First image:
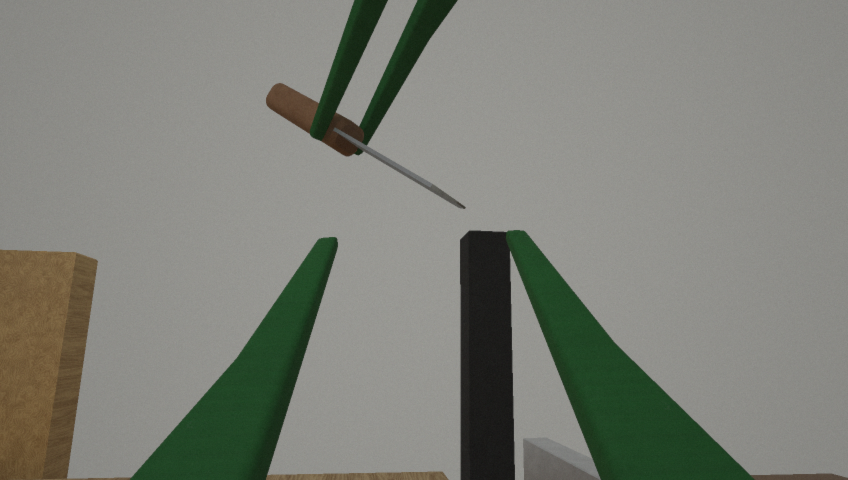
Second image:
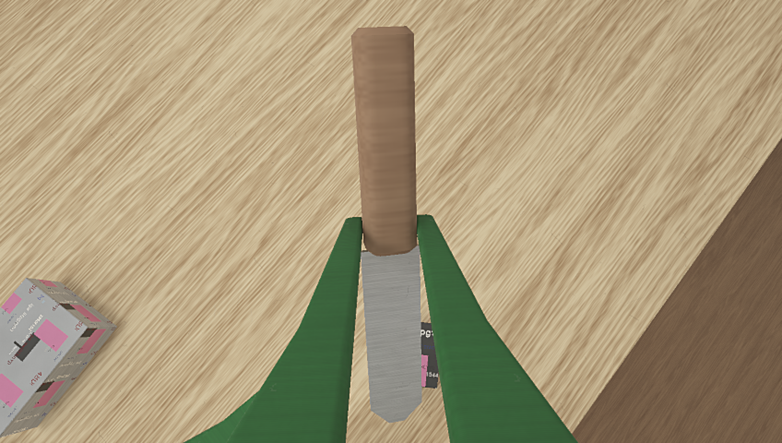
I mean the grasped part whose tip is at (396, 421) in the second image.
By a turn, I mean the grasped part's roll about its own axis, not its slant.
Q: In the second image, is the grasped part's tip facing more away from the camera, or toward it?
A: Away
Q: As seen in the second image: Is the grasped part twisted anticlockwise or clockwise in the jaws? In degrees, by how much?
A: Anticlockwise, 10 deg
